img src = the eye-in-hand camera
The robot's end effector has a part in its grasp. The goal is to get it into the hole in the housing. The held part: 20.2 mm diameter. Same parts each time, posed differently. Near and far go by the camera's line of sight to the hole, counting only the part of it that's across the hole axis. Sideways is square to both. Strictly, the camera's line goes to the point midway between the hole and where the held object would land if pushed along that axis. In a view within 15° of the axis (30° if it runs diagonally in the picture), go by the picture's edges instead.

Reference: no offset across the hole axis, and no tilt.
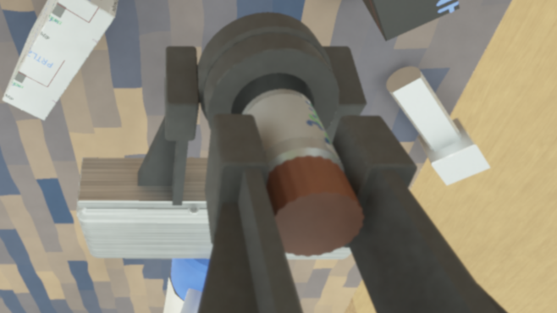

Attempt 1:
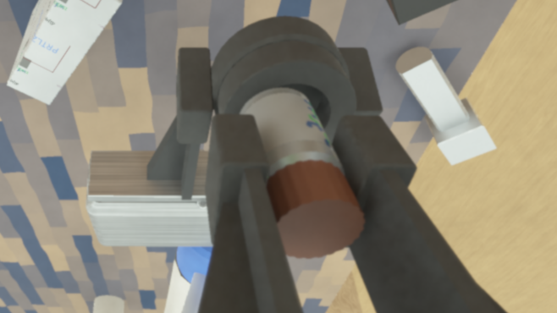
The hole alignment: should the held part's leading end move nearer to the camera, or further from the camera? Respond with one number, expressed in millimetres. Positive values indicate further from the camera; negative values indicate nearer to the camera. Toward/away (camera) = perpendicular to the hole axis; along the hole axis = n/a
+4.0

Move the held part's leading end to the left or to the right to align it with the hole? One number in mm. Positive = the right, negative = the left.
+3.5

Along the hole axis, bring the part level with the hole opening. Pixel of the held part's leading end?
(272, 112)

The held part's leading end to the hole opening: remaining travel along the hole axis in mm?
1.0 mm

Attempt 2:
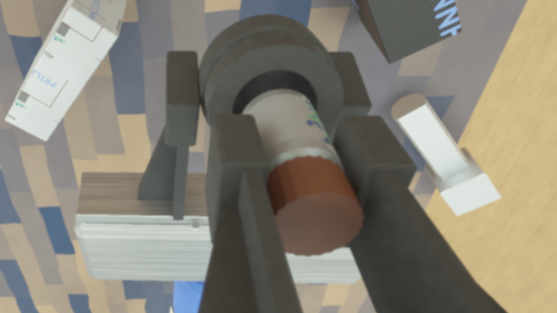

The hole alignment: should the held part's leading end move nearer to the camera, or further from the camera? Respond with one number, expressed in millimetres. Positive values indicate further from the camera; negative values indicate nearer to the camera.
-1.9

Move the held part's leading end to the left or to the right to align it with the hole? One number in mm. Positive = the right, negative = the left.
+0.8

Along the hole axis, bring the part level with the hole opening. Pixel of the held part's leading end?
(274, 116)

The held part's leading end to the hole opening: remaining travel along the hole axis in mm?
0.9 mm

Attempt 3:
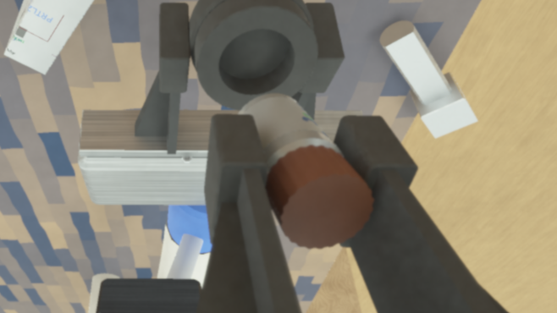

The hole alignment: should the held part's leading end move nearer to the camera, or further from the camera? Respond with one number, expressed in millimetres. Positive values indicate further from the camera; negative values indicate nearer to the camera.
-4.8

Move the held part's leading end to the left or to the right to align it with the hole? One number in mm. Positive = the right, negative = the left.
+1.9

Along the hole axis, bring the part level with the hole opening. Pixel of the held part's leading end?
(253, 77)

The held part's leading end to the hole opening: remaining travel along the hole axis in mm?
23.7 mm

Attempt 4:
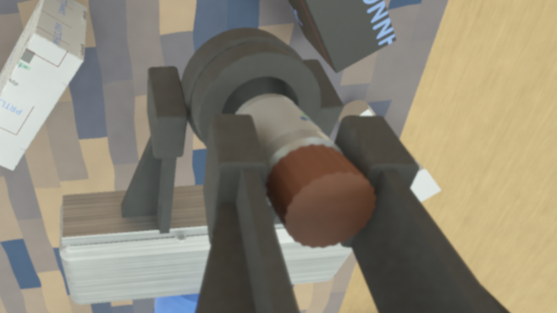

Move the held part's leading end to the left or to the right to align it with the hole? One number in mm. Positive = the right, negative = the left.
+1.2

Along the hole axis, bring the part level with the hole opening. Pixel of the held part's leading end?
(255, 114)

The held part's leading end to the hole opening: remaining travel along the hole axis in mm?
6.9 mm
